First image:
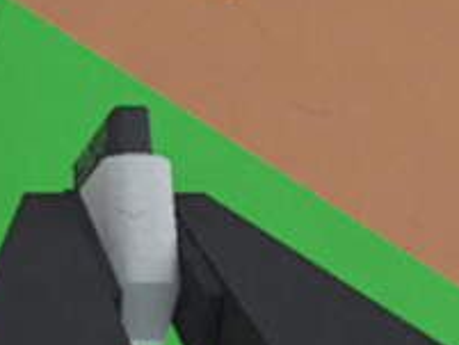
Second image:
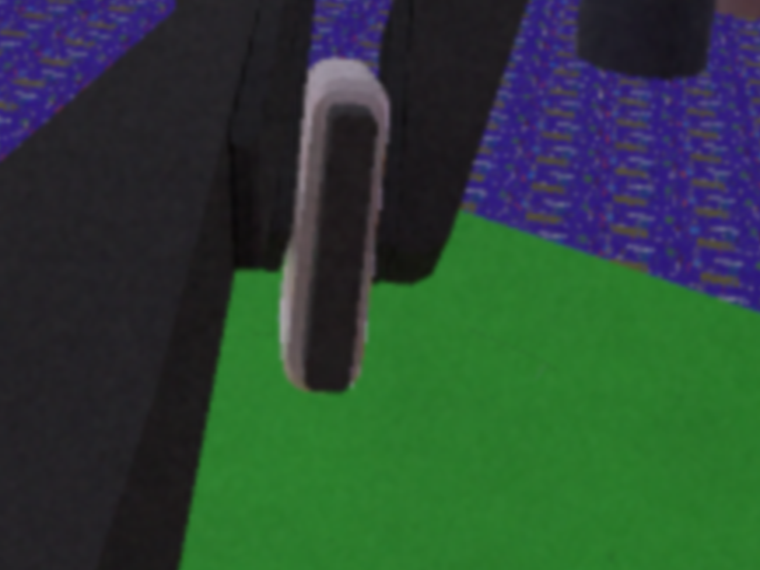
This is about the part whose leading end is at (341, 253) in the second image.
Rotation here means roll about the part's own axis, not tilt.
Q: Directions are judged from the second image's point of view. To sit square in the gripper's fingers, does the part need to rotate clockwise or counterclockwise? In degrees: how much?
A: 2° clockwise

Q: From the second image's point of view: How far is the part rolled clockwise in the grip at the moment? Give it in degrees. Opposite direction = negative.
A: -2

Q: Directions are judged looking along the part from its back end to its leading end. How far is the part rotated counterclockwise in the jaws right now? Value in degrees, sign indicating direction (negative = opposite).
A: -2

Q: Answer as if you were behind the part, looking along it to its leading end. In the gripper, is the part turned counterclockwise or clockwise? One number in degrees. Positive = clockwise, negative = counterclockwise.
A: 2
